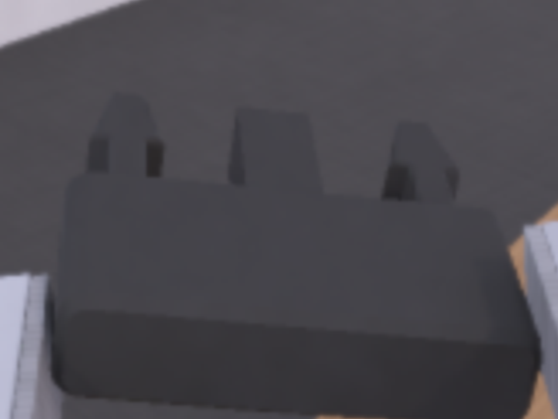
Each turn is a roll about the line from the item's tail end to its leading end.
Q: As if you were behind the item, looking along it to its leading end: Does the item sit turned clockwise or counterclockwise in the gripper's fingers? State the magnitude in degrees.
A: 13° clockwise

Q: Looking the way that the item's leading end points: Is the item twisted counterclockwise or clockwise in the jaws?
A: Clockwise

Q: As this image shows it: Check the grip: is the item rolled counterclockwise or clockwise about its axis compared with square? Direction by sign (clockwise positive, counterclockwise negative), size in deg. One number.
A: +13

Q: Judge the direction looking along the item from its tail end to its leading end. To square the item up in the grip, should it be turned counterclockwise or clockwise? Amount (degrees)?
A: 13° counterclockwise
